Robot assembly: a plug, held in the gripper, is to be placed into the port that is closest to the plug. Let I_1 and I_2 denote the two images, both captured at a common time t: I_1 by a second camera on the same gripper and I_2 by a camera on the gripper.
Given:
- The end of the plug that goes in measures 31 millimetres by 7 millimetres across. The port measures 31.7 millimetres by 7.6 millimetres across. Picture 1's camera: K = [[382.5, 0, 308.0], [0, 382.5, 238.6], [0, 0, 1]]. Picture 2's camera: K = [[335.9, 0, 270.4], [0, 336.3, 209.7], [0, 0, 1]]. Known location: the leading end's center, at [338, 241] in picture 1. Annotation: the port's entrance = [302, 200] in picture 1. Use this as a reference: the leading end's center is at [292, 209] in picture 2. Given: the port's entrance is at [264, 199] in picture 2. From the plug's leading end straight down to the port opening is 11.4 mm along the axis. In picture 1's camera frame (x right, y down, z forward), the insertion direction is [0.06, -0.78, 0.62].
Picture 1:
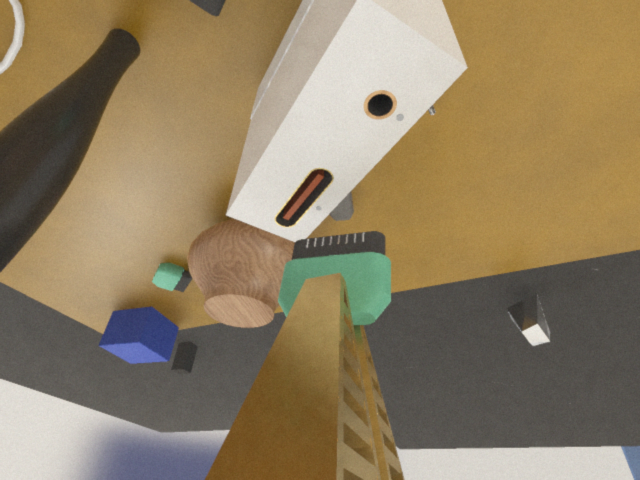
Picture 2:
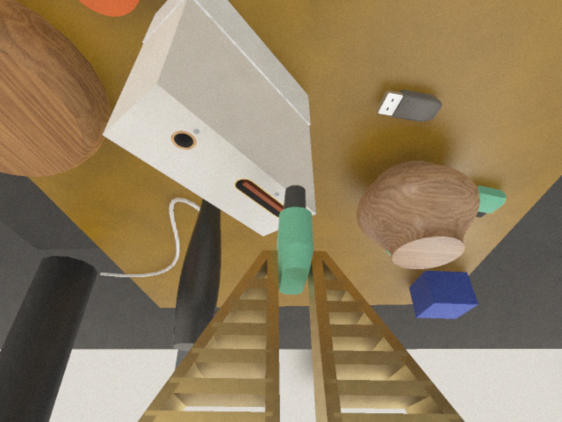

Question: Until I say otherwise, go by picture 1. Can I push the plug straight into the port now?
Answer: Not yet. Tilt the plug's tail end 4 degrees to the right, pivoting on its leading end. Roll it 41 degrees anticlockwise, as seen from its tail end. Move the plug 12.9 mm to the left and 6.6 mm toward the viewer. Then push it straight in.
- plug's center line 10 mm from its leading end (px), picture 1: [335, 266]
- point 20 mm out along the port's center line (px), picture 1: [297, 247]
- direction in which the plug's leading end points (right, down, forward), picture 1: [0.13, -0.79, 0.60]
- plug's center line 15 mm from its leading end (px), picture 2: [292, 245]
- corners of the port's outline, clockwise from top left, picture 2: [231, 184], [245, 176], [294, 213], [280, 219]
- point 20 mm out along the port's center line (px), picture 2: [263, 241]
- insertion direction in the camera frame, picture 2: [0.02, -0.81, 0.58]
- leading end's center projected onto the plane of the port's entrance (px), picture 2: [291, 185]
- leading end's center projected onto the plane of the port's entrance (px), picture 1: [338, 215]
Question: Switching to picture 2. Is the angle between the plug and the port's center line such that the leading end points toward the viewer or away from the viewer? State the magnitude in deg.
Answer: 4 degrees toward
